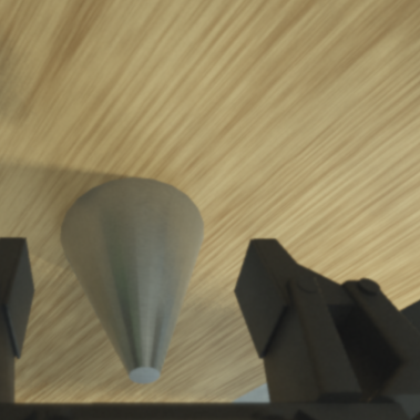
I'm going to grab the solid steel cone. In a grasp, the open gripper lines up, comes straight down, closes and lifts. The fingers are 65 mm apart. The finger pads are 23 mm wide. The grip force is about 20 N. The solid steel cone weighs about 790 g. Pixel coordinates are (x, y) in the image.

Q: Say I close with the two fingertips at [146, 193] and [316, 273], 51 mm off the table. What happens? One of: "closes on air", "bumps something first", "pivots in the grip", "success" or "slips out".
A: closes on air
